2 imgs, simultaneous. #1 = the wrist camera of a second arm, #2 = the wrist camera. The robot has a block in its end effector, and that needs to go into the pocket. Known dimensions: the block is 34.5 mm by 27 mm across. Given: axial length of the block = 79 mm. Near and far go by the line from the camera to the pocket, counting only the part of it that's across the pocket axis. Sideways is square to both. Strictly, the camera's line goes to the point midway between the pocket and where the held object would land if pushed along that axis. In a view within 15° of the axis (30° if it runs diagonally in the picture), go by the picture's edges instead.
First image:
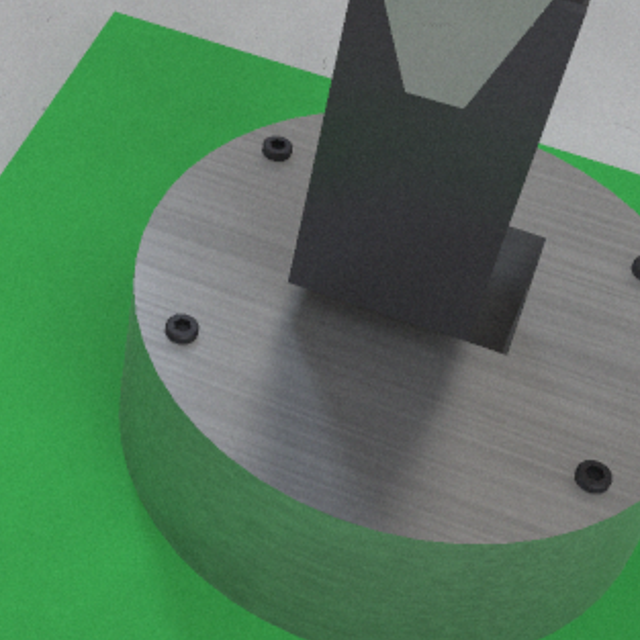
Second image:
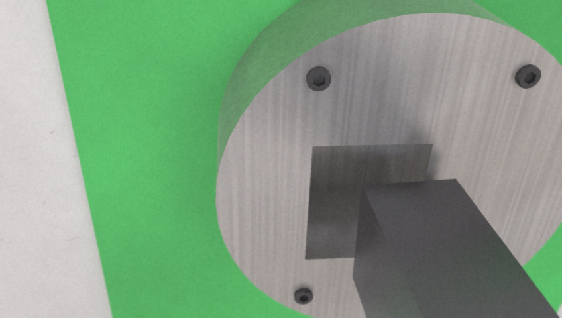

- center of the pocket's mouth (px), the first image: (423, 260)
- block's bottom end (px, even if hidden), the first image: (393, 265)
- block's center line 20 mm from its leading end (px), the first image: (415, 192)
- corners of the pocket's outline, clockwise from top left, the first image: (347, 173), (546, 238), (507, 355), (296, 282)
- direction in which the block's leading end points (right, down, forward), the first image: [-0.03, 0.65, 0.76]
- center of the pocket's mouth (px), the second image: (364, 205)
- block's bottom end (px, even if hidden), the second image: (400, 228)
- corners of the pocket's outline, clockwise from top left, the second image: (312, 146), (433, 143), (409, 255), (304, 259)
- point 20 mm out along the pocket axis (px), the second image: (381, 250)
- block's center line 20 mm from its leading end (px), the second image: (424, 276)
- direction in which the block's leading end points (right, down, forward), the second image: [-0.12, -0.52, 0.84]
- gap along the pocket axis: 5.8 mm
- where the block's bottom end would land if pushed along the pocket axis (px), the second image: (395, 216)
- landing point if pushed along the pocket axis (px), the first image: (387, 285)
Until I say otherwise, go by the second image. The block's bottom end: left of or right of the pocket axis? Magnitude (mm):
right, 7.1 mm
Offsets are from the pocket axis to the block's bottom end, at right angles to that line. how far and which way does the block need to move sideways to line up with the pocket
7.1 mm left
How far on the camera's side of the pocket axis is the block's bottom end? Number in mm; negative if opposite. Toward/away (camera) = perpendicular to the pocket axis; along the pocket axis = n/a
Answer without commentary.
-8.2
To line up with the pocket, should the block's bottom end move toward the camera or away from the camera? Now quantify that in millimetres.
toward, 8.2 mm
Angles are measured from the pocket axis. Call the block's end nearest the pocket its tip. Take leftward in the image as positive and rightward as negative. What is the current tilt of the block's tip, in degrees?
2°
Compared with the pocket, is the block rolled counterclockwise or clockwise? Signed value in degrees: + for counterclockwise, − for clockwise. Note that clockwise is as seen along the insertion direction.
1
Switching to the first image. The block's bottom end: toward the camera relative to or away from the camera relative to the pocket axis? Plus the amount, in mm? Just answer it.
toward, 9.6 mm
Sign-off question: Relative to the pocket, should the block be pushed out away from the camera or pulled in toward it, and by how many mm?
Out away from the camera, 9.6 mm
